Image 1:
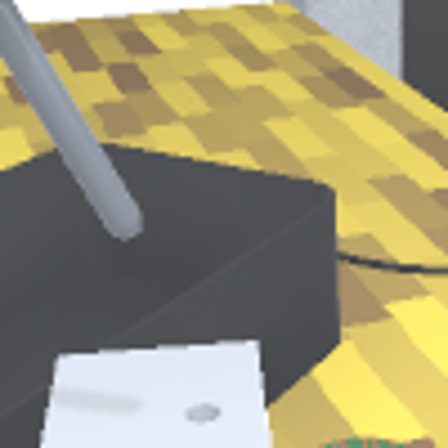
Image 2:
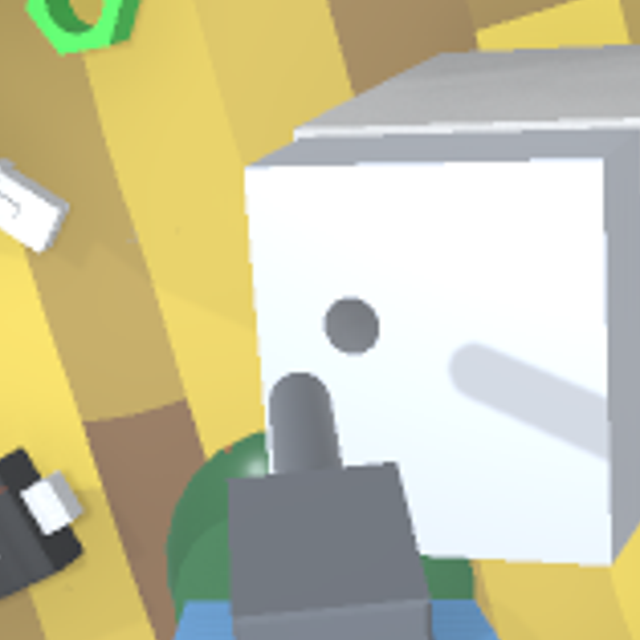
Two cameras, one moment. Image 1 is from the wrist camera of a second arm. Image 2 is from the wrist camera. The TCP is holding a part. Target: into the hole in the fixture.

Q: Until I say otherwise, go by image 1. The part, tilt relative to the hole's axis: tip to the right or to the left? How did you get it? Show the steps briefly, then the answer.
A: Tip at x=132, y=235
30 mm back along its center line: x=42, y=87
If it were straight, that would be at x=109, y=71
The difference has a component of 69.7 px to the left
At about 5.99 px/mm, that's 69.7 / 5.99 = 11.6 mm
Its back end leans asin(11.6 / 30) = 23° that way, so its tip points to the right
=> right
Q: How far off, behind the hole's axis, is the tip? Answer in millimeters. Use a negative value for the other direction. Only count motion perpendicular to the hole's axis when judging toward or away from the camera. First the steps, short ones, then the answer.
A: Image 1: tip at x=132, y=235, hole at x=203, y=413
Image 2: tip at x=298, y=394, hole at x=351, y=326
Let g be the gap along the axis, d the offset away from image 1's camera, and s the offset to the right in image 1
s ≈ -9.2 mm
In image 1 it looks 34.3 mm out along the axis: 0.86 g + 0.52 d + 0.01 s = 34.3
In image 2 it looks 2.3 mm across the axis (down is positive): 0.85 d - 0.53 s = 2.3
Solving: g = 41.8 mm, d = -3.0 mm
=> -3.0
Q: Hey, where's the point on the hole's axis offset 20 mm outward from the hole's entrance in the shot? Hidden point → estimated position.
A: x=193, y=328
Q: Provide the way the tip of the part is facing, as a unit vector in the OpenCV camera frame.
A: [0.39, 0.75, 0.53]
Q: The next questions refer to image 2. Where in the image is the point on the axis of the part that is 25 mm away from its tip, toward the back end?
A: x=308, y=471
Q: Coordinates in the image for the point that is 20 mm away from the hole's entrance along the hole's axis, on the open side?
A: x=295, y=369
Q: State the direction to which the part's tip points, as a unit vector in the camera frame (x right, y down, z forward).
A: [0.02, -0.42, 0.91]
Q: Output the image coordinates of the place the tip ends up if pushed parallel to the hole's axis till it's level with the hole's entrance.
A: x=418, y=297
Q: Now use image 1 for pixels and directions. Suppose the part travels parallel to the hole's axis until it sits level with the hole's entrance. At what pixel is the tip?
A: x=159, y=426
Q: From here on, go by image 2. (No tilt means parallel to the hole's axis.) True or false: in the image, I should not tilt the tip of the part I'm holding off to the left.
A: True
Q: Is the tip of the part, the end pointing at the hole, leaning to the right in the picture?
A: No
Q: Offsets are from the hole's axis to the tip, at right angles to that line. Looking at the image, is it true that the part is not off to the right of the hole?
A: No
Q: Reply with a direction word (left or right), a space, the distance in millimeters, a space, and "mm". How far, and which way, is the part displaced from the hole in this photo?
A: right 8.6 mm
